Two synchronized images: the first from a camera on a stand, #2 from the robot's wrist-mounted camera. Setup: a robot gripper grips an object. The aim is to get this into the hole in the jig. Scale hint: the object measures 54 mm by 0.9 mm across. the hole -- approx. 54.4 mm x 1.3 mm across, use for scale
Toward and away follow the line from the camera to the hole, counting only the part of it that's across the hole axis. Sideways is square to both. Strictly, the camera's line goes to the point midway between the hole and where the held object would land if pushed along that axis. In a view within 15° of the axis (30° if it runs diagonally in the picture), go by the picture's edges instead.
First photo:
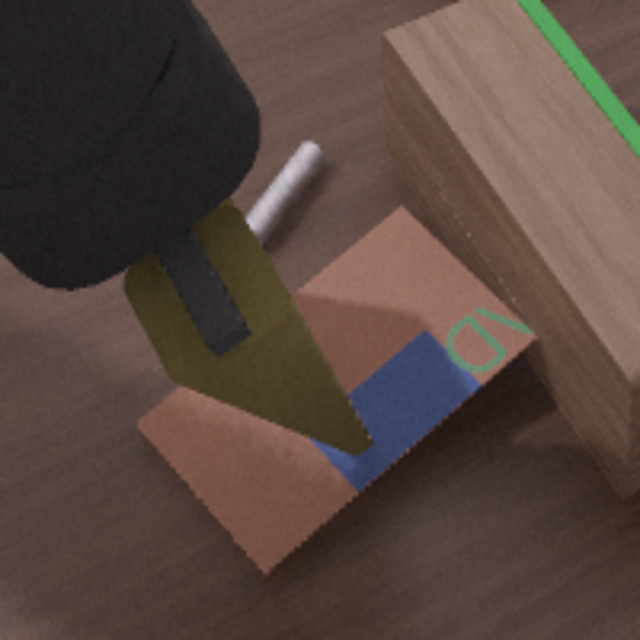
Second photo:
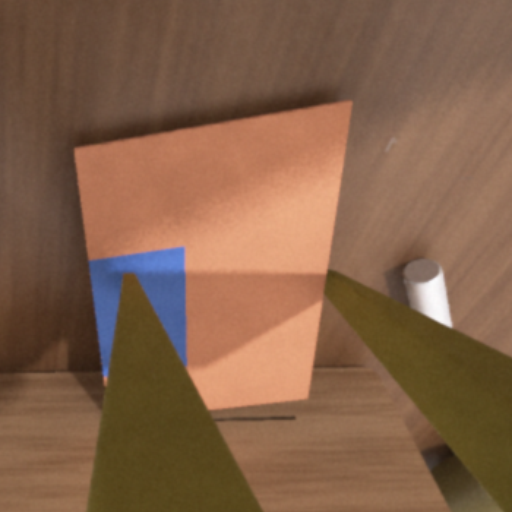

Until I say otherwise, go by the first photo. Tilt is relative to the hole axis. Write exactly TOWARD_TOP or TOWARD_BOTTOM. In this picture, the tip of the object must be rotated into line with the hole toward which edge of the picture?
TOWARD_BOTTOM
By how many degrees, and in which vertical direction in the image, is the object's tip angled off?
15° up
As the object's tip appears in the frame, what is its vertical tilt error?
Tip tilted up
